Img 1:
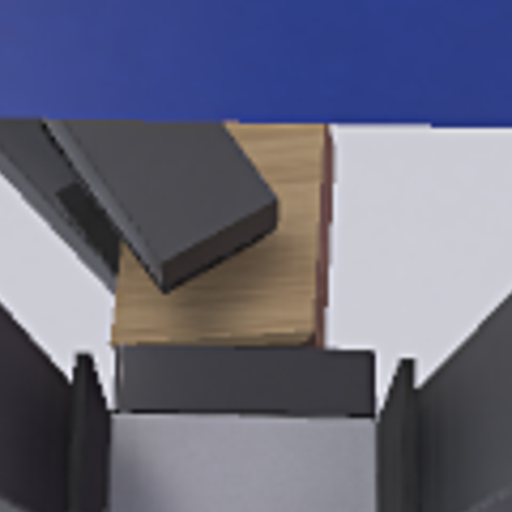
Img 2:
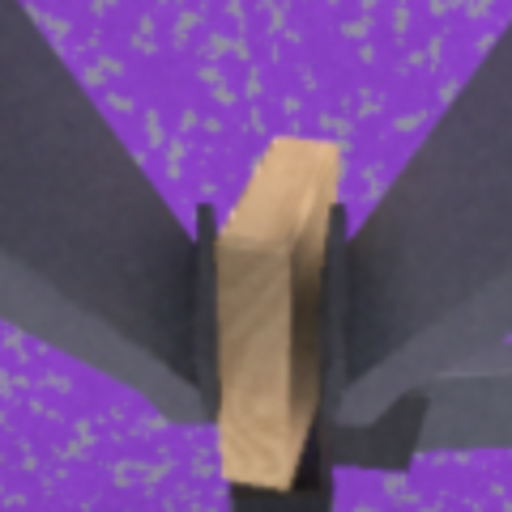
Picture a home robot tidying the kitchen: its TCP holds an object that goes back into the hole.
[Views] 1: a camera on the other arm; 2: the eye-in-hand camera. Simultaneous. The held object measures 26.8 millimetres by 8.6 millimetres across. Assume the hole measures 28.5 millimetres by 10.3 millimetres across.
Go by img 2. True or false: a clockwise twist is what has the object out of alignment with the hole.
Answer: True
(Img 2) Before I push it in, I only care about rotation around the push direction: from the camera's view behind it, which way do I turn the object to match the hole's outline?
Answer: Counterclockwise
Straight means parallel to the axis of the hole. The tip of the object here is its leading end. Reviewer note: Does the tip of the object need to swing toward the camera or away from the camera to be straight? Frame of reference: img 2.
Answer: The tip needs to swing 3° away from the camera.
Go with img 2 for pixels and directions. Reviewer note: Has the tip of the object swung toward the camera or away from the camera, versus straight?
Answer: The tip has swung 3° toward the camera.
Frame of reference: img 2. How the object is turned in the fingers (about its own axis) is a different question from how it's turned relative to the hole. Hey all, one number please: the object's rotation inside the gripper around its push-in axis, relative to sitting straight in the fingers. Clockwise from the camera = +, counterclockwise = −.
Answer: 14°
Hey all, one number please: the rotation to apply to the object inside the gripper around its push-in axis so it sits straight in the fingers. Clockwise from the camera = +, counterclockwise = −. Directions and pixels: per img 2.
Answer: -14°
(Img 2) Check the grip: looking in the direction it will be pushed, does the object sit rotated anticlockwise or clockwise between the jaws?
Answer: It sits rotated clockwise between the jaws.
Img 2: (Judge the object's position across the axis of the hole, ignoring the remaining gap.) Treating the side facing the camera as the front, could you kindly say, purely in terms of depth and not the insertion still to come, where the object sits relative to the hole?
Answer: In front of it
